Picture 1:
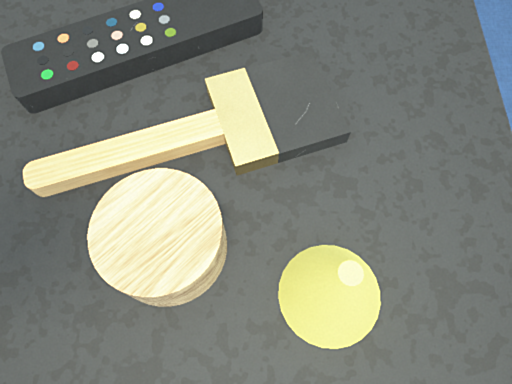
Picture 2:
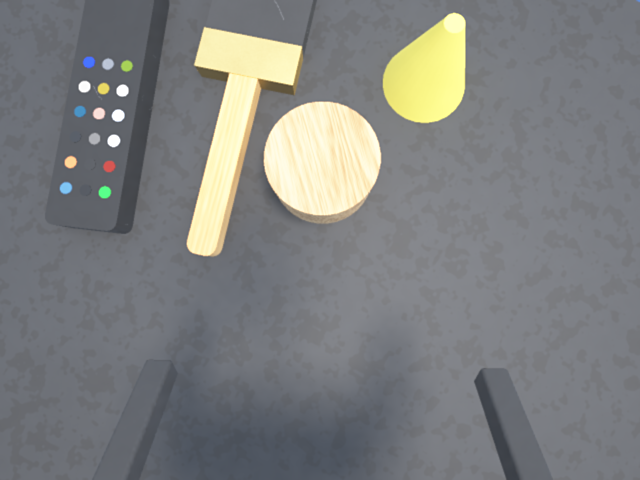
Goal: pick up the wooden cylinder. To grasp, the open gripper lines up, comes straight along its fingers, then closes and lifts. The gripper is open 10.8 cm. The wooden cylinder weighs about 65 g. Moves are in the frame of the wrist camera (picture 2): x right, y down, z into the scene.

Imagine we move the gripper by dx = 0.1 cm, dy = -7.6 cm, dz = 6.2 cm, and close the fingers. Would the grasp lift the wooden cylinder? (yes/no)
no

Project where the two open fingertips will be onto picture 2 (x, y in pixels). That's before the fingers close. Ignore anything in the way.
(225, 185) and (426, 188)

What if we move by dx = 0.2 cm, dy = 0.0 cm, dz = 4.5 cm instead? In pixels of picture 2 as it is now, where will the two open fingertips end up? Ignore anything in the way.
(218, 333) and (439, 338)

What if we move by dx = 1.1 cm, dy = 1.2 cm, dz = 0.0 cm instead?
(205, 399) and (507, 408)

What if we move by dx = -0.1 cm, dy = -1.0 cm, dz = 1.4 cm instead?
(188, 329) and (457, 335)

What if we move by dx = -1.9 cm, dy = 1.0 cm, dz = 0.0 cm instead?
(123, 393) and (423, 401)

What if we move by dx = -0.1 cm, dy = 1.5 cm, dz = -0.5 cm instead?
(167, 415) and (482, 424)

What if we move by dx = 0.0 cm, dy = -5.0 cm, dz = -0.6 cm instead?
(168, 228) and (483, 233)

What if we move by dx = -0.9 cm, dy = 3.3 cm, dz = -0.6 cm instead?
(142, 469) and (458, 479)
